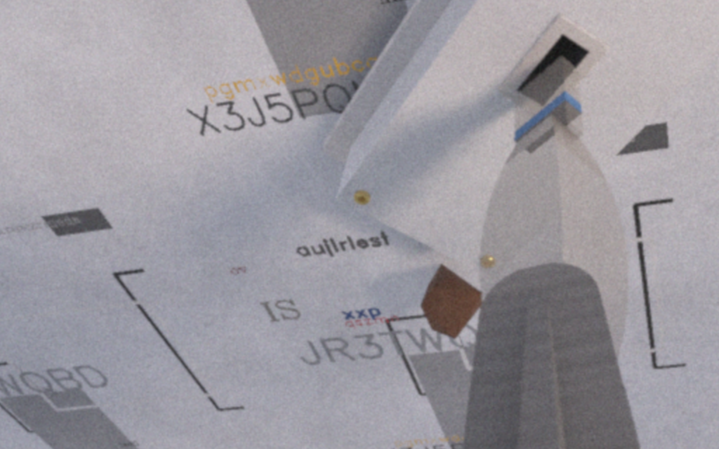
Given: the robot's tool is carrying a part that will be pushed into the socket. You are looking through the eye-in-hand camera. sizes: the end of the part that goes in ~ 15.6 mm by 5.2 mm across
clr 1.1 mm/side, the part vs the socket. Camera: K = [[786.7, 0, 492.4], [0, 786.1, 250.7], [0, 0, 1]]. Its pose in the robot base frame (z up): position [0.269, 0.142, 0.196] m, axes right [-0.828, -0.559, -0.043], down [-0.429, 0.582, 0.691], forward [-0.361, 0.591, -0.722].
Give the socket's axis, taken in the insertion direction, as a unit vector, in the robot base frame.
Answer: [0.00, 0.00, -1.00]

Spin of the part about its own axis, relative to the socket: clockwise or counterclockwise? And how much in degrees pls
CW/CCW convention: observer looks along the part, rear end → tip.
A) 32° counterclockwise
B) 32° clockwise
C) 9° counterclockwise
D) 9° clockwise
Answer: D

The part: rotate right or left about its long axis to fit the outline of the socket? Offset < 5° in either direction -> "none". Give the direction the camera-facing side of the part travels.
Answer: Left

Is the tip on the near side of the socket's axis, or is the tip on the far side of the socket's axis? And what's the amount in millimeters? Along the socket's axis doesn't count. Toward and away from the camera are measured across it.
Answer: Far side, 1 mm

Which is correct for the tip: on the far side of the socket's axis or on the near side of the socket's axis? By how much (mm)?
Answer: Far side, 1 mm

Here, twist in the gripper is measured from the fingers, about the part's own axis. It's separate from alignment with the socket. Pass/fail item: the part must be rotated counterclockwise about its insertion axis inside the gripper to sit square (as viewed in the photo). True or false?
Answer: False

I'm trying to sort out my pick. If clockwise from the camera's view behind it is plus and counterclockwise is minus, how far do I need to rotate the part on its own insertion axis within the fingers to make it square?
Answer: 31°

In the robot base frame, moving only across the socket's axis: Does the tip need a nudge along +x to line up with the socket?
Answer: No

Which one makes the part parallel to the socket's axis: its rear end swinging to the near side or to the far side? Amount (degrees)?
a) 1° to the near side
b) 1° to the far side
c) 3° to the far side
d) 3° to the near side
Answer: d

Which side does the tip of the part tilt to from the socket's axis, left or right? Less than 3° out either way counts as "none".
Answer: none

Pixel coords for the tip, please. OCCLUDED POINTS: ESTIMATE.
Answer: [545, 81]

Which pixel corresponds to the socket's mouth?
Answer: [552, 71]

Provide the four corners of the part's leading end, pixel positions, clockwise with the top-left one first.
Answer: [516, 94], [561, 55], [576, 68], [530, 106]

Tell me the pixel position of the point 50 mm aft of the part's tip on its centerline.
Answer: [551, 231]

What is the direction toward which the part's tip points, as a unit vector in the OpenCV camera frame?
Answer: [0.02, -0.72, 0.69]

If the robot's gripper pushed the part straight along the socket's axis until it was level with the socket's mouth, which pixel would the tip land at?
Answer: [545, 75]

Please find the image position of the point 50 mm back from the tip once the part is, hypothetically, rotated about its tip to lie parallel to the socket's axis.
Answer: [547, 222]
